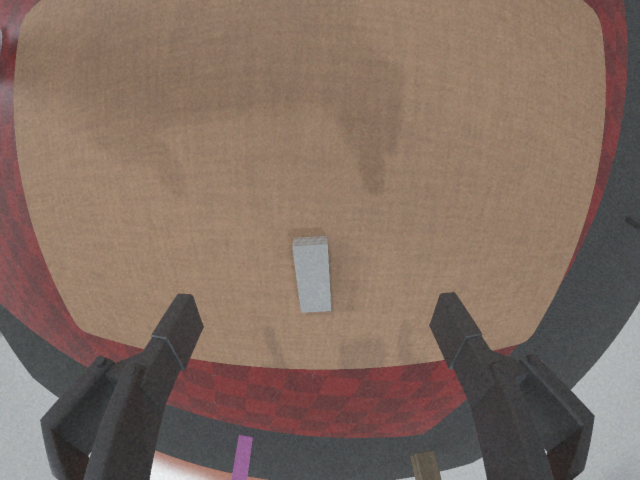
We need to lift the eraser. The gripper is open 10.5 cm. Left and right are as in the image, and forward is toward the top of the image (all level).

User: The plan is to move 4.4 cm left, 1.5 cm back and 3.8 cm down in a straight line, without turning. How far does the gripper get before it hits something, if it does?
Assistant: All the way
